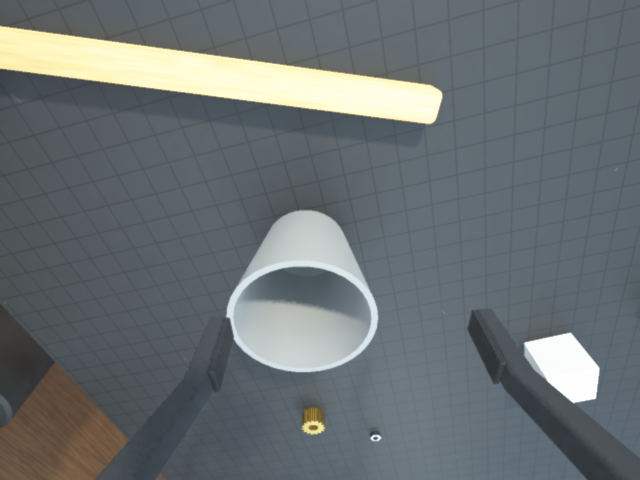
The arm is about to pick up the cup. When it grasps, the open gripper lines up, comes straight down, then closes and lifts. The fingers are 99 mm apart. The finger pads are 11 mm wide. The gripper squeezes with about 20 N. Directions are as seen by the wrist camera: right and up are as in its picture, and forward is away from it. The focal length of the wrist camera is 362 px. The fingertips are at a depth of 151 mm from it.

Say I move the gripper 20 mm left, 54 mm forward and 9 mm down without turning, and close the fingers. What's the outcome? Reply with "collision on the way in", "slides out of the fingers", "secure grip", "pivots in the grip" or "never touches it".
secure grip

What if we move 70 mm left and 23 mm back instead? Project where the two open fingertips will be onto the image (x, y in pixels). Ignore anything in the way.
(19, 341) and (297, 333)

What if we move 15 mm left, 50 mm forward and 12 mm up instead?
(227, 283) and (405, 278)

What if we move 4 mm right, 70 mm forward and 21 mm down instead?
(265, 333) and (427, 328)

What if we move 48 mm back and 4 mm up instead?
(191, 352) and (538, 342)
